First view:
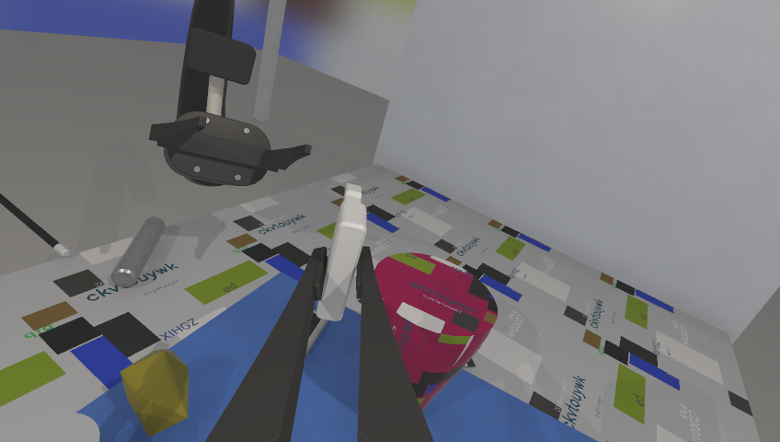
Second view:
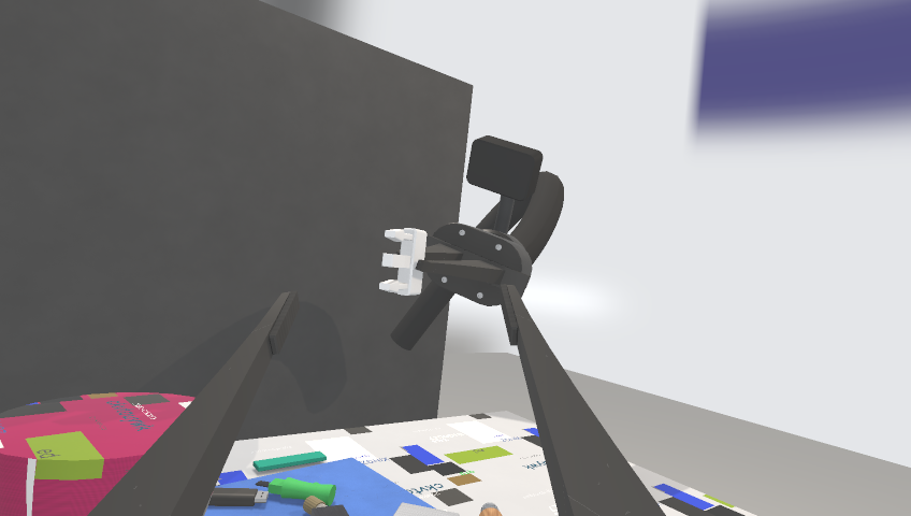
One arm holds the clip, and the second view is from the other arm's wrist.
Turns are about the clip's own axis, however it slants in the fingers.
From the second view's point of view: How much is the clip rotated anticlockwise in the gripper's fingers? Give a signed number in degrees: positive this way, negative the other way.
16.1

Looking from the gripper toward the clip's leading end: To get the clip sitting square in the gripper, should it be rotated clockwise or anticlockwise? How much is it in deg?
16.1 degrees anticlockwise
